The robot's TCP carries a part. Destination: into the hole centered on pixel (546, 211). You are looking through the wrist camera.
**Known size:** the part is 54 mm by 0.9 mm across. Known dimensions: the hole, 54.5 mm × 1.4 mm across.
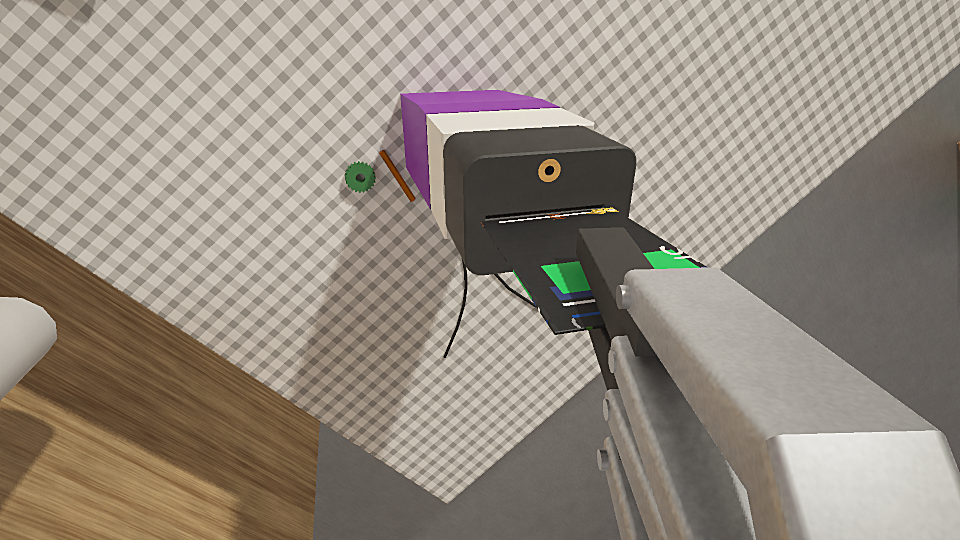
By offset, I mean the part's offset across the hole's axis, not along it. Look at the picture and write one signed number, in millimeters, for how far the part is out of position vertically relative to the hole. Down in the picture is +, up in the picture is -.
-5 mm
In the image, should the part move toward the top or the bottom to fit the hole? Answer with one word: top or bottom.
bottom
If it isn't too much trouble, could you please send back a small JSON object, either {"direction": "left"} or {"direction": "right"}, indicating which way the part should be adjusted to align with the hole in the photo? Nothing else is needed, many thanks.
{"direction": "right"}
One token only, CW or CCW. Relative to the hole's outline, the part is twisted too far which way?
CCW
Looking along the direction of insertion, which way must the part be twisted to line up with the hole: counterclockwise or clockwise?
clockwise
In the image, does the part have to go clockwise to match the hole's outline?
Yes.
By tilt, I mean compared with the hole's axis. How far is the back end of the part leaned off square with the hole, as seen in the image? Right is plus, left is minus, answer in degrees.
-3.0°
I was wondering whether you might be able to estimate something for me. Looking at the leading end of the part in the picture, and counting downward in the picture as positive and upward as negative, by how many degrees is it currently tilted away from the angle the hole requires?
+4.5°
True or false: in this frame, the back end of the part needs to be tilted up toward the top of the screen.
False
